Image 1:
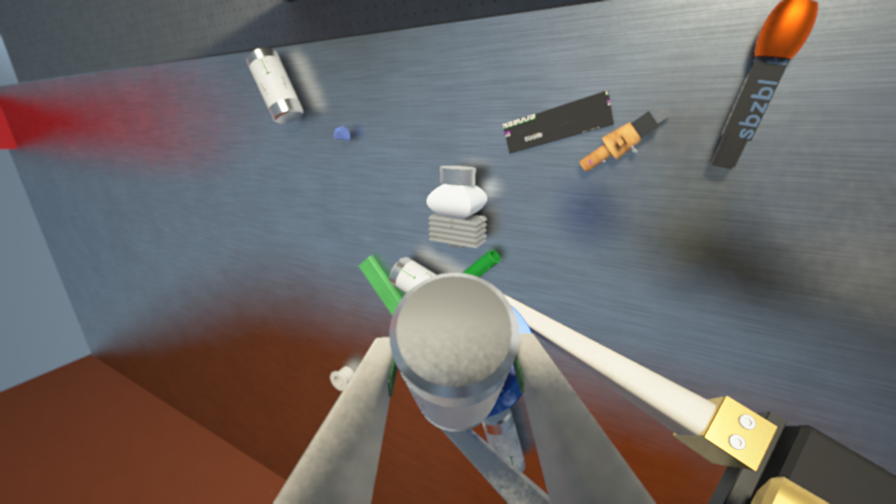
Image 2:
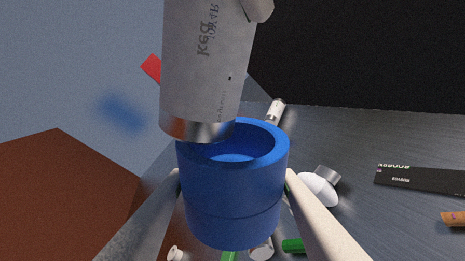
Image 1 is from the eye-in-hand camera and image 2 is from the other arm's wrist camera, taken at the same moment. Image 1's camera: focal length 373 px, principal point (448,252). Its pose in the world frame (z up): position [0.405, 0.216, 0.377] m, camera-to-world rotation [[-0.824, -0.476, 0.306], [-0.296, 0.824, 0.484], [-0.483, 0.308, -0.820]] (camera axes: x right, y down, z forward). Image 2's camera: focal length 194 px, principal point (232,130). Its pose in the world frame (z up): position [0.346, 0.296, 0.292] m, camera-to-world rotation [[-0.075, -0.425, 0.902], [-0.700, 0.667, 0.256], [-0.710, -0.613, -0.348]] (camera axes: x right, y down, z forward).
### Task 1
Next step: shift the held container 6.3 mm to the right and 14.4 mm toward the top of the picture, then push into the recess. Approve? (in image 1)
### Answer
No. Tilt the held container's rear end 6° to the left and 10° toward the bottom of the picture, pivoting on its leading end. Then make that move, and guide it straight in.
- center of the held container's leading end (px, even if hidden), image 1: (456,388)
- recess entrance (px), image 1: (472,351)
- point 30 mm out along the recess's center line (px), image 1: (466,339)
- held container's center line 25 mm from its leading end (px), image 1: (455,371)
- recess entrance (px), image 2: (232,136)
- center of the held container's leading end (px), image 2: (196,129)
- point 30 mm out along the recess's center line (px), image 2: (232,67)
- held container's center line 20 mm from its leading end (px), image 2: (203,82)
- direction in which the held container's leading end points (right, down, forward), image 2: [-0.20, 0.90, 0.40]
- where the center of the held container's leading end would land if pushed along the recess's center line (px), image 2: (197,140)
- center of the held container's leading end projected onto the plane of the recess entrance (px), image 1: (457,388)
